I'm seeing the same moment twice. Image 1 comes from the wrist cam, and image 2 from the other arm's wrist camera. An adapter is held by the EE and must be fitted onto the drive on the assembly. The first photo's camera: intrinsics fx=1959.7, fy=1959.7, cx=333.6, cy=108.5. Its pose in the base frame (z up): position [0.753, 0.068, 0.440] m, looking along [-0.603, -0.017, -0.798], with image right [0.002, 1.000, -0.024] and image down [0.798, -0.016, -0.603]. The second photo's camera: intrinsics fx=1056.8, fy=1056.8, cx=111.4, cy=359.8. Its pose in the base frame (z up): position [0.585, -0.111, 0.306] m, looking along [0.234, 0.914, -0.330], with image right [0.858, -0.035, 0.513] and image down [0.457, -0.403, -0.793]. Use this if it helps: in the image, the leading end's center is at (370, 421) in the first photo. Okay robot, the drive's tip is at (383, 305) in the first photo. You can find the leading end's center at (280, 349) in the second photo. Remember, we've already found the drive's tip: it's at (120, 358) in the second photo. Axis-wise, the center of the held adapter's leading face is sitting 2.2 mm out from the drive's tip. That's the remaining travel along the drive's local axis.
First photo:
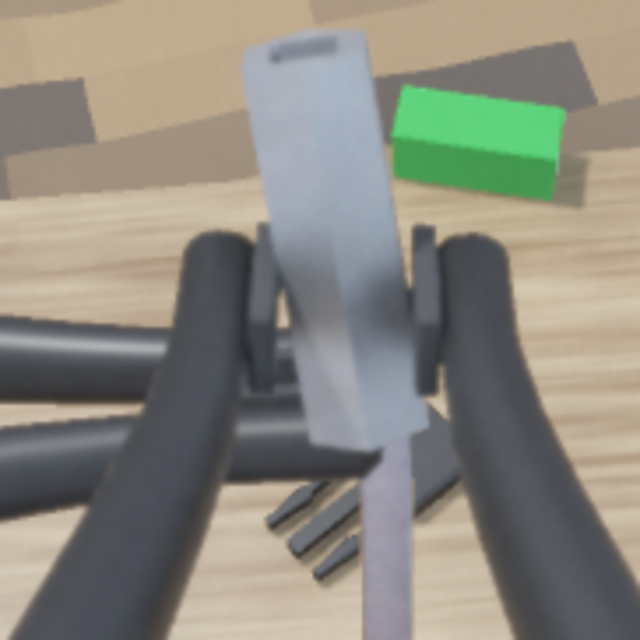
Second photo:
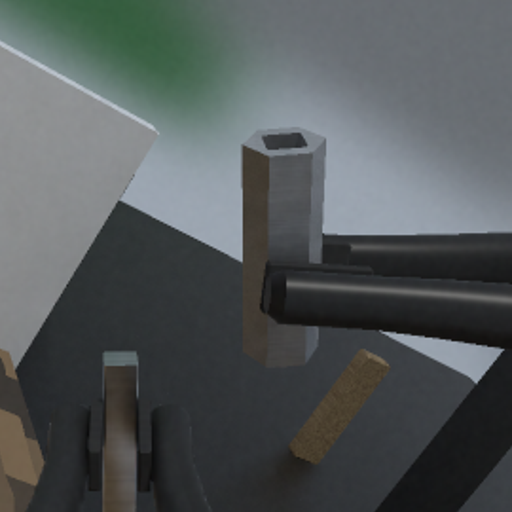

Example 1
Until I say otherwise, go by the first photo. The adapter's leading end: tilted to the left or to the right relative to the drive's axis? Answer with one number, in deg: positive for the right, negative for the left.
+8
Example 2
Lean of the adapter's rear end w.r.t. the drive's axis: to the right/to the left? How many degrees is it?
Left, 8°
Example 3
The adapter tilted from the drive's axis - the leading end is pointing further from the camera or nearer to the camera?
Nearer
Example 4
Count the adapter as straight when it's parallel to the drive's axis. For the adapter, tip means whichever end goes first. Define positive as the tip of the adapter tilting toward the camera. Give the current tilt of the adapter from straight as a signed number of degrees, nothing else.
5
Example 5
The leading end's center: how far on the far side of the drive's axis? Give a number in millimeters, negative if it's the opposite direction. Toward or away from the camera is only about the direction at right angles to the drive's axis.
-29.5
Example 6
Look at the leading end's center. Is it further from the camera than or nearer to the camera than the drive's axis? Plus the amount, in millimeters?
Nearer, 29.5 mm
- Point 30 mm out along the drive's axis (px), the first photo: (379, 67)
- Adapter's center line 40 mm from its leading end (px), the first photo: (304, 54)
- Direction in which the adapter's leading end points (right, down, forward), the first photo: [0.16, 0.94, 0.30]
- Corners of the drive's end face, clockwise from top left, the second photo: (102, 352), (136, 351), (138, 365), (104, 365)
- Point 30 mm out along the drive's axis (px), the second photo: (122, 201)
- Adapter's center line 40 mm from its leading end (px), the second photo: (284, 144)
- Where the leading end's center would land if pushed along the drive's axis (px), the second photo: (279, 360)
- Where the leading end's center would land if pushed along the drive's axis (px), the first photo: (370, 439)
